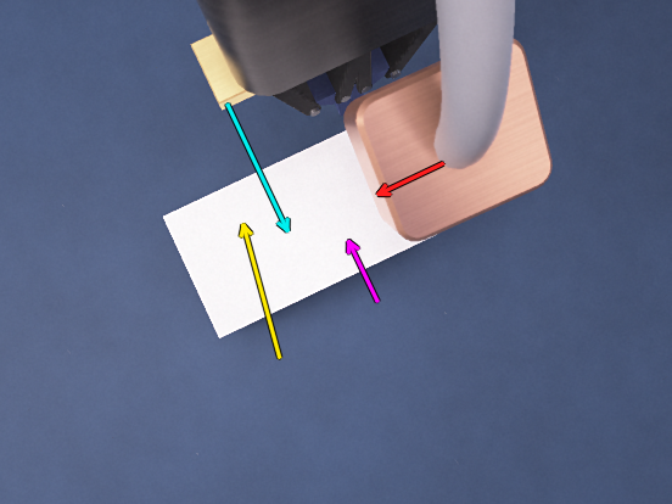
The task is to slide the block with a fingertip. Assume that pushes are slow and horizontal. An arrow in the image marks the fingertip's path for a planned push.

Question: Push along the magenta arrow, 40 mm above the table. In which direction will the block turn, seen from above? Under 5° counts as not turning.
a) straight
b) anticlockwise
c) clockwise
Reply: b
